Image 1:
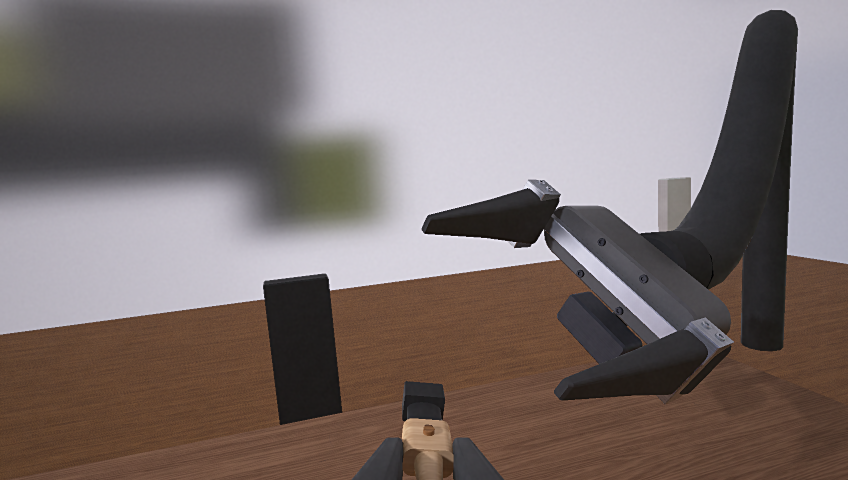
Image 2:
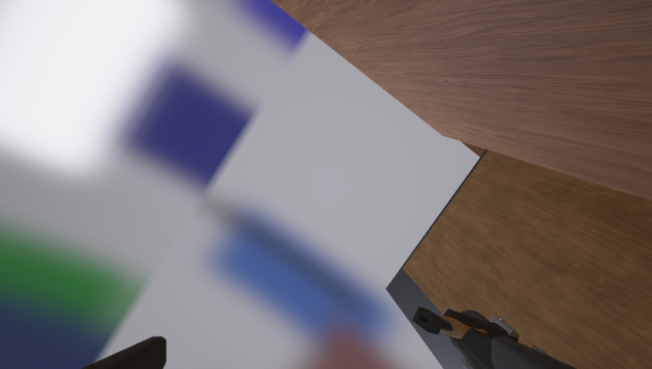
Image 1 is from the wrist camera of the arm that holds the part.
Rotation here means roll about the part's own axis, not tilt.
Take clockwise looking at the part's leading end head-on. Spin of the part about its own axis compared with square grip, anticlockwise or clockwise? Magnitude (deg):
6 degrees anticlockwise
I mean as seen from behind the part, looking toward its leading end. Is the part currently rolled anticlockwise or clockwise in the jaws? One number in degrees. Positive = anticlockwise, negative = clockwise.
-6
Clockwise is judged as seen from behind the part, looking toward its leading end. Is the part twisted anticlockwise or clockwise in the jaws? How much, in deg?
6 degrees clockwise
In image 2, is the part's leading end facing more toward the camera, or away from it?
toward
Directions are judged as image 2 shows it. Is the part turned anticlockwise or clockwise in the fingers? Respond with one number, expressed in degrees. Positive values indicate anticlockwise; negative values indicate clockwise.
6
